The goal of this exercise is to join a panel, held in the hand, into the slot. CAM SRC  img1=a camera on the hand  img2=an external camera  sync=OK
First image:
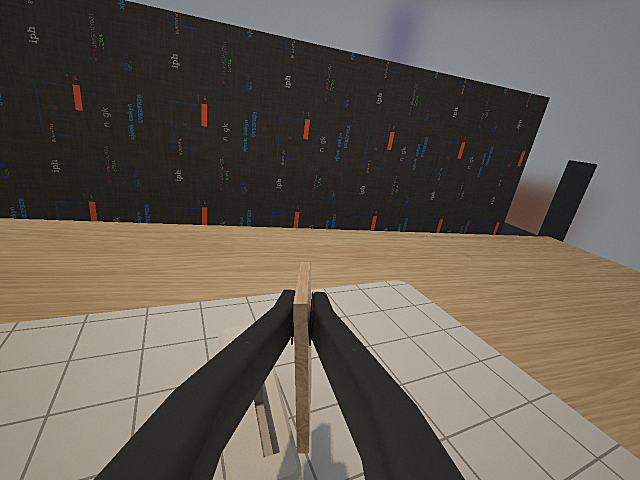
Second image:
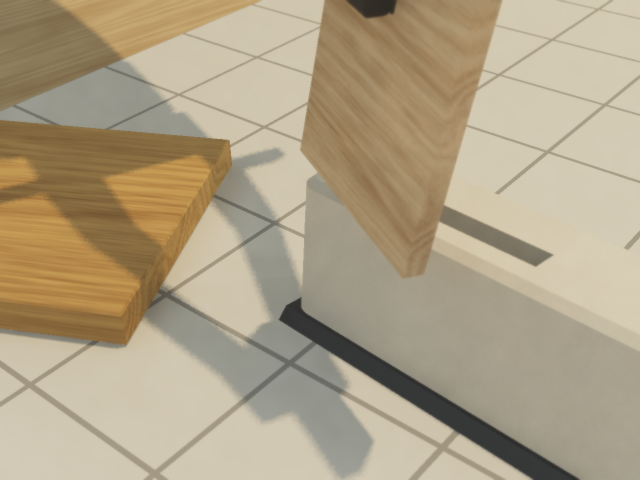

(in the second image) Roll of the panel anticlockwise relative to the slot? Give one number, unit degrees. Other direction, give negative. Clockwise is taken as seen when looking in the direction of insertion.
-19

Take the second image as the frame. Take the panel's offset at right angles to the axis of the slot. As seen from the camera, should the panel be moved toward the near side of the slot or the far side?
far

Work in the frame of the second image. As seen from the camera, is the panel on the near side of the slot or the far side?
near

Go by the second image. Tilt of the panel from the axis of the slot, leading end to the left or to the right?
Left

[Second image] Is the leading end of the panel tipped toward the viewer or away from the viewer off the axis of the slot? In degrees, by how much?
6° away

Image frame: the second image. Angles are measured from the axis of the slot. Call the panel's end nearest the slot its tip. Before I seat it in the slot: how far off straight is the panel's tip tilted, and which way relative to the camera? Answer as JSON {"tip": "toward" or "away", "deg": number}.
{"tip": "away", "deg": 6}

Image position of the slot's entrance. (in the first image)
[262, 406]

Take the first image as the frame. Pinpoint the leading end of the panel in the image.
[305, 408]

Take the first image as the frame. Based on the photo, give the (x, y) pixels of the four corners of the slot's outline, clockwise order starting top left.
[249, 370], [261, 367], [280, 452], [263, 457]

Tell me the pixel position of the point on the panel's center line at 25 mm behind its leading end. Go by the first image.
[304, 362]

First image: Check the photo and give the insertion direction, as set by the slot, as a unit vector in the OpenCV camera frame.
[-0.05, 0.92, 0.38]

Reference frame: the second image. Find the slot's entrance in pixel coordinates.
[449, 216]

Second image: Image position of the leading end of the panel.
[357, 208]

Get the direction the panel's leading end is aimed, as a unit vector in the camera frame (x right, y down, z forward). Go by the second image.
[-0.15, 0.79, 0.60]

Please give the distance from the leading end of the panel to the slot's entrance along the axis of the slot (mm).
5

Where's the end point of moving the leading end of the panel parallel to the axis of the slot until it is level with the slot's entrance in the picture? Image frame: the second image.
[355, 226]

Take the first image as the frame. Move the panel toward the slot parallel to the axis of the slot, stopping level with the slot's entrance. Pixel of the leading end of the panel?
[305, 414]

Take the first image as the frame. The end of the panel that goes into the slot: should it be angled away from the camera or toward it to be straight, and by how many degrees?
Away from the camera, 9°

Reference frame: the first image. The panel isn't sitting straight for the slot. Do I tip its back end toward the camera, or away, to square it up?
Toward
